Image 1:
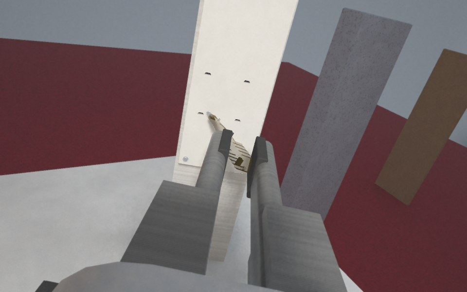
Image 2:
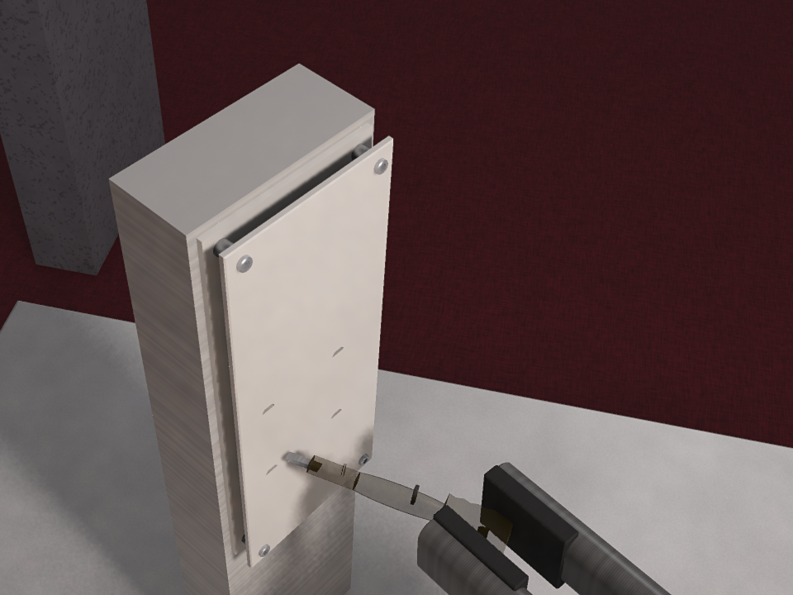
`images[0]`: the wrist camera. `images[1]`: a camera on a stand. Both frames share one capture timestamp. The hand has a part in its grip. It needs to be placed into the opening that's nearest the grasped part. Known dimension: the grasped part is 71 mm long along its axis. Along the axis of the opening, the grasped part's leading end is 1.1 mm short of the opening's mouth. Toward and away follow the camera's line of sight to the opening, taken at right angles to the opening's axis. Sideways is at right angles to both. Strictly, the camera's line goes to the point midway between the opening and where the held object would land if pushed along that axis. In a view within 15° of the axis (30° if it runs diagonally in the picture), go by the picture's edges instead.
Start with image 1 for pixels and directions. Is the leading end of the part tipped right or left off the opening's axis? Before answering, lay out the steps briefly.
Leading end at (208, 112)
50 mm back along its center line: (233, 147)
If it were straight, that would be at (206, 143)
The difference has a component of 27.3 px right
At about 1.61 px/mm, that's 27.3 / 1.61 = 17.0 mm
Its rear end leans asin(17.0 / 50) = 20° that way, so its leading end points left
Answer: Left
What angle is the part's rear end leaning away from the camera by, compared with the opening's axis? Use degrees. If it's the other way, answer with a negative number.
3
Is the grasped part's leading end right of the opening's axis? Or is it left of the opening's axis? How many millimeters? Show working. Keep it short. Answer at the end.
Leading end at (208, 112), opening at (200, 113)
Gap along the axis ≈ 1.1 mm
Pushed straight in, it lands at (208, 112)
Its miss has a component of 8.0 px right
Scale that way ≈ 1.33 px/mm
Offset = 8.0 / 1.33 = 6.0 mm
Answer: Right, 6.0 mm
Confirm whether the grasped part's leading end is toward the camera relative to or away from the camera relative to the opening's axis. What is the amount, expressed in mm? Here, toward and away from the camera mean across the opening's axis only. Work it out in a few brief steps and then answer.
Image 1: leading end at (208, 112), opening at (200, 113)
Image 2: leading end at (287, 455), opening at (271, 469)
Let g be the gap along the axis, d the offset away from image 1's camera, and s the offset to the right in image 1
s ≈ 6.0 mm
In image 1 it looks -1.6 mm out along the axis: 0.38 g + 0.92 d - 0.03 s = -1.6
In image 2 it looks 1.1 mm out along the axis: 0.91 g + 0.38 d + 0.13 s = 1.1
Solving: g = 1.2 mm, d = -2.0 mm
Answer: Toward, 2.0 mm
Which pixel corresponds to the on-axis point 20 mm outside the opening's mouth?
(199, 124)
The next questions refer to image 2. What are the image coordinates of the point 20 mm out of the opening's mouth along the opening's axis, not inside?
(319, 508)
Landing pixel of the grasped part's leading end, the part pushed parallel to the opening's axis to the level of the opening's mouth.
(285, 453)
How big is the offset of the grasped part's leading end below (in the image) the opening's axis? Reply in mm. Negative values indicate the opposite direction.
-6.3
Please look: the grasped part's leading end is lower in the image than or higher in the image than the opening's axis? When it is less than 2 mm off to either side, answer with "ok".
Higher
